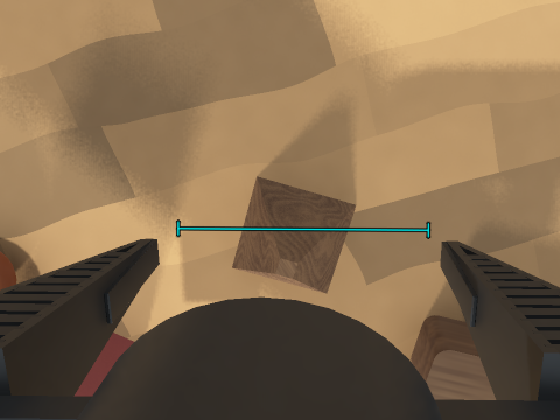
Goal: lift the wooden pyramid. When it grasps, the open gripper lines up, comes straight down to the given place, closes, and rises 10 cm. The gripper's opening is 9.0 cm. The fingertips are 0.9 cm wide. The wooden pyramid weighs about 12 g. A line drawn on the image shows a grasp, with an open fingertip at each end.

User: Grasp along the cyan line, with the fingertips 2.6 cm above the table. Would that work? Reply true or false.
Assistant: false
